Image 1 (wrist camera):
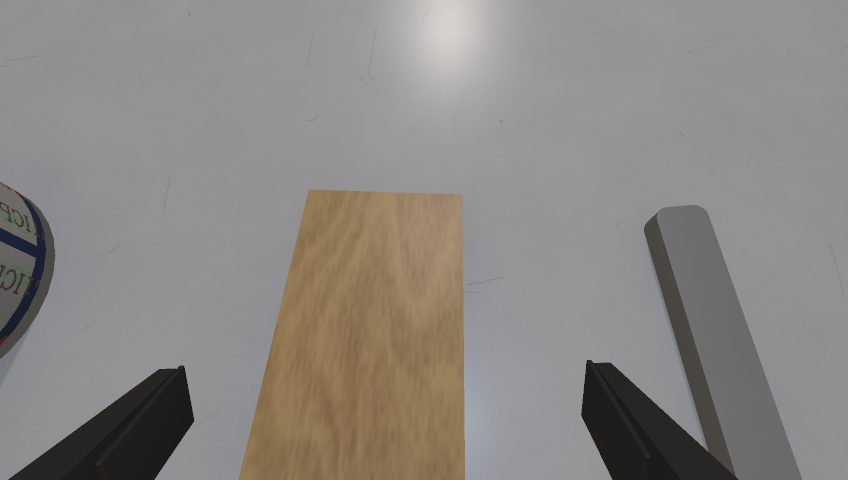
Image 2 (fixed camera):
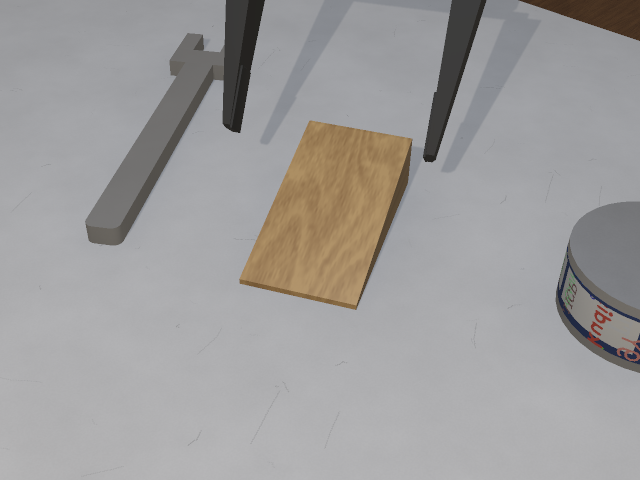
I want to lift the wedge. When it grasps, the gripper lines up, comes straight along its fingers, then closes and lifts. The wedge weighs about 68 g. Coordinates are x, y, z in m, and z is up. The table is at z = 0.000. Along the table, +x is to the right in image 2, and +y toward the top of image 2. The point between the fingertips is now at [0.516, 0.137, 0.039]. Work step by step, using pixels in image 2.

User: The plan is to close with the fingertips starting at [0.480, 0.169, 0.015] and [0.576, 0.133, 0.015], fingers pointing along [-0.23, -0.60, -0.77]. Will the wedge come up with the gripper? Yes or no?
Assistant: Open fingertips: [263, 149] and [435, 187]
Their height above the table: 0.015 m
Way in: clear.
The fingers overlap it by 0.024 m from their tips.
Width at the pads: 0.060 m
Once gripped, the pads press on it head-on.
Weight: about 68 g
Center of mass: [338, 198]
The pads can hold that.
Answer: Yes
